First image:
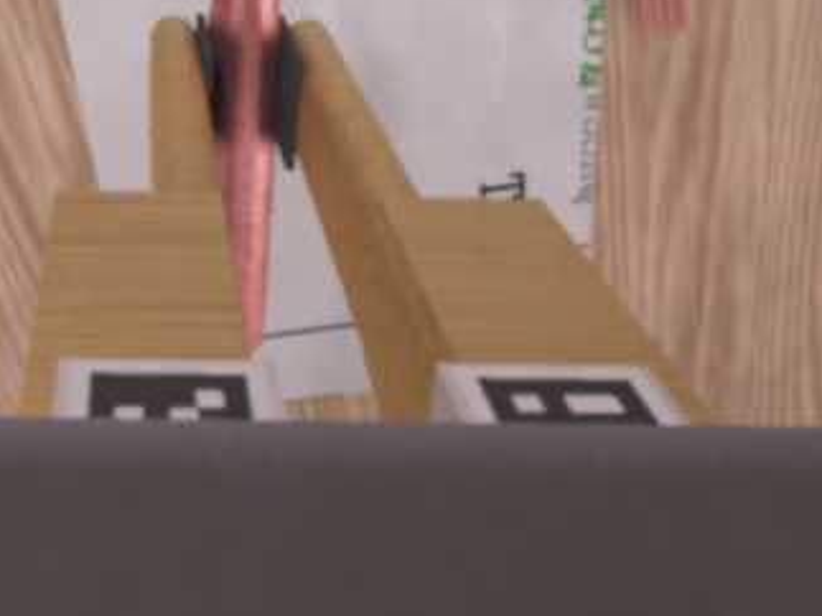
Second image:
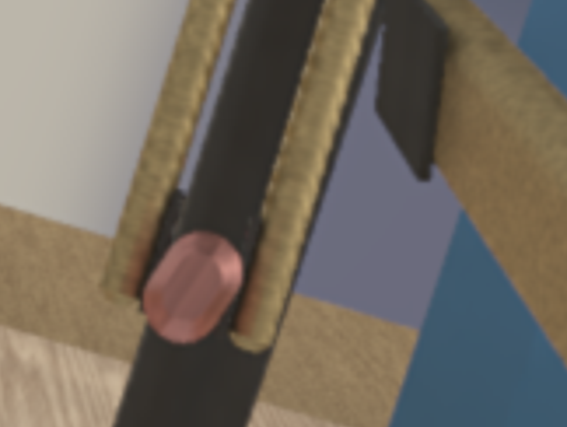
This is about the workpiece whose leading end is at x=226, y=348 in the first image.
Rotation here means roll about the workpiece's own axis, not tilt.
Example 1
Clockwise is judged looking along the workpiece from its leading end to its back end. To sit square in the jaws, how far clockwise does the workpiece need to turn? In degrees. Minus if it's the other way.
-17

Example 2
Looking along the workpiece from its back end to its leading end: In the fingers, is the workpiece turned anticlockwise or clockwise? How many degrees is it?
Anticlockwise, 17 deg

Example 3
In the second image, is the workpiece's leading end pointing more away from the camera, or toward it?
Toward
